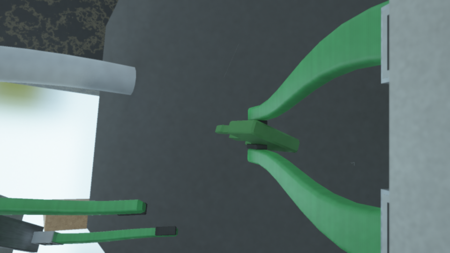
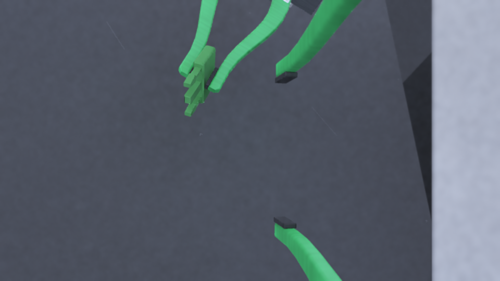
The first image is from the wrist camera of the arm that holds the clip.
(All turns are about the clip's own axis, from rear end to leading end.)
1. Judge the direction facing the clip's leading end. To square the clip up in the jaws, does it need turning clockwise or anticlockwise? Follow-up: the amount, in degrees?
clockwise, 18°

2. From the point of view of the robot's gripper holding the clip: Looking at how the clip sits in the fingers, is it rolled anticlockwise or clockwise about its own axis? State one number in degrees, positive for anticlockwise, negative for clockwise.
-18

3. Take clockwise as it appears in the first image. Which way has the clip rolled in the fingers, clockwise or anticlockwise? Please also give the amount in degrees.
clockwise, 18°

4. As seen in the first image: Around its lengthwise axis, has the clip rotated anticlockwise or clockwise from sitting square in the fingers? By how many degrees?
clockwise, 18°

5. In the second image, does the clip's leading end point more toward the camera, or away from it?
toward
